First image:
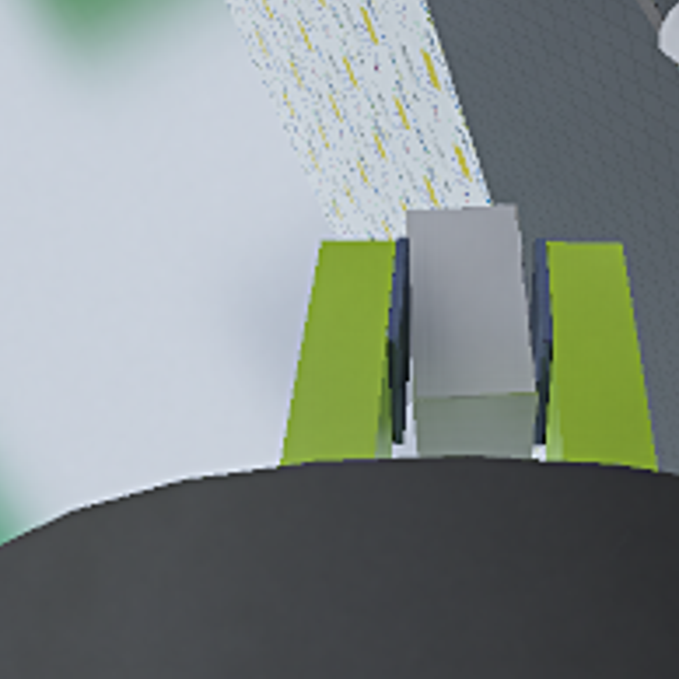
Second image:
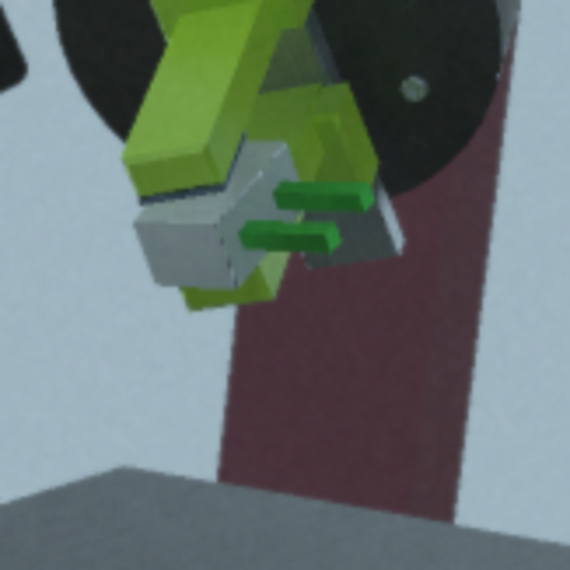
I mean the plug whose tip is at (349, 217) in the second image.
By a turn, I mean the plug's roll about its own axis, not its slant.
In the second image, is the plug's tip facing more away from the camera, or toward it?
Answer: Toward
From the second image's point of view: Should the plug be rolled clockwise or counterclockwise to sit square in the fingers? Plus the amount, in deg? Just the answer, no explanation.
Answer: Counterclockwise, 4°
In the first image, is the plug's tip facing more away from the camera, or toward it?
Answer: Away
